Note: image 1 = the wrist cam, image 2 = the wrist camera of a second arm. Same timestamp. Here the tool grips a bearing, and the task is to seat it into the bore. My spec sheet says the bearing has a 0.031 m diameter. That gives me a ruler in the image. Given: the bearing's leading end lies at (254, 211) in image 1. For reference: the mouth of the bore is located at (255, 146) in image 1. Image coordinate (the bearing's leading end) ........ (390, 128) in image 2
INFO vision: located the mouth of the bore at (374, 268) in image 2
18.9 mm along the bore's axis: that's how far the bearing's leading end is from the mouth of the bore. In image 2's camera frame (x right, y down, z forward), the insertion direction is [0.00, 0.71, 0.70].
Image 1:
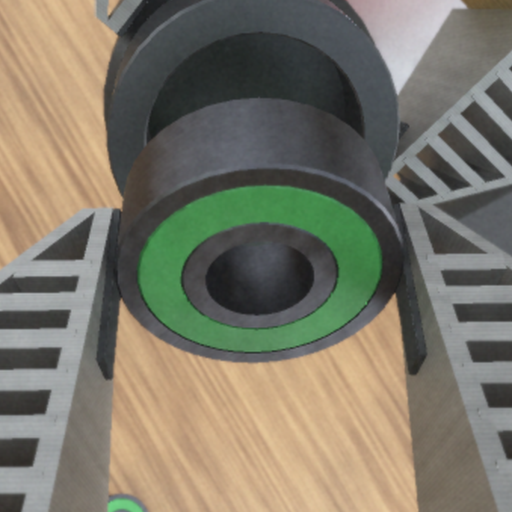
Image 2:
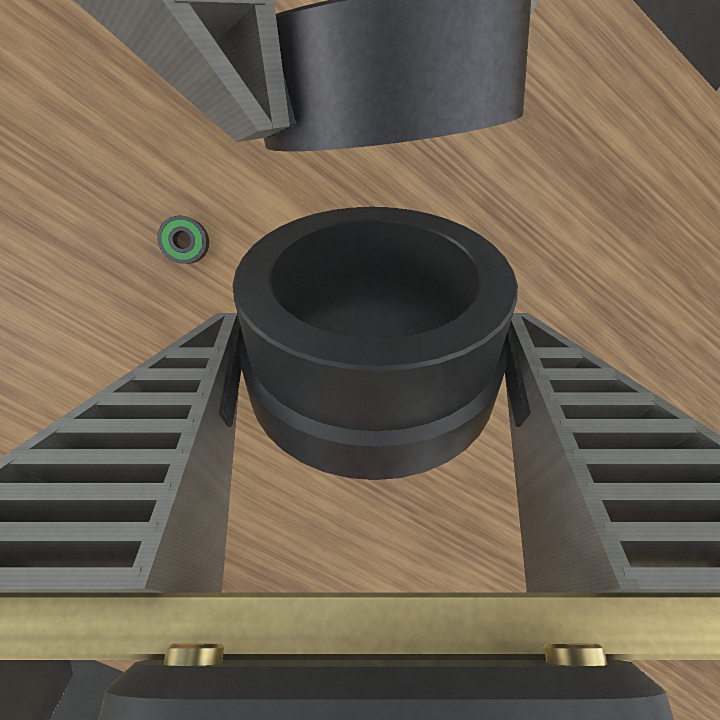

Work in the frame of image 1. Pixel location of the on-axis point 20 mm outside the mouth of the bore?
(275, 211)

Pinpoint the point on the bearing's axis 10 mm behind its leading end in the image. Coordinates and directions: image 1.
(259, 272)

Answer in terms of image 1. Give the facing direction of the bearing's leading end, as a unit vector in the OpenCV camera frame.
[-0.03, -0.72, 0.69]

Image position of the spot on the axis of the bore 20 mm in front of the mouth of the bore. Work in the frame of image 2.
(378, 124)

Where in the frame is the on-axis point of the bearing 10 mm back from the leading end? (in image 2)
(382, 28)

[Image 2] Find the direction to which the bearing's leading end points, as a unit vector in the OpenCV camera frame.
[0.12, 0.84, 0.53]

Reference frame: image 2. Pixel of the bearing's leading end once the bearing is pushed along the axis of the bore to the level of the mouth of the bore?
(384, 261)

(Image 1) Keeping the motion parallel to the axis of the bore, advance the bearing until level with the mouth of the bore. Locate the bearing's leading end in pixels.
(239, 149)

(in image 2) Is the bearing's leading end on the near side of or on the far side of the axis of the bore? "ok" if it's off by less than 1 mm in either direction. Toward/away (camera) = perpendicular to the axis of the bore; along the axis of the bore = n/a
far side

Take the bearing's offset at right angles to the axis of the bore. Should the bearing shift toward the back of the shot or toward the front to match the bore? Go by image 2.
Toward the front

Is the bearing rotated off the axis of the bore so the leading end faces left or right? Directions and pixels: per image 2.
right

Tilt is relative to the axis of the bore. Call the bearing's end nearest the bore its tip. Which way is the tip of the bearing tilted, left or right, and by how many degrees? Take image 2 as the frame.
Right, 7 degrees

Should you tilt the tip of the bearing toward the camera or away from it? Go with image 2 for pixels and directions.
away

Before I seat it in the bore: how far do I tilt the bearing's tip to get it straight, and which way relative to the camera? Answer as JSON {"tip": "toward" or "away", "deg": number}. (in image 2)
{"tip": "away", "deg": 12}
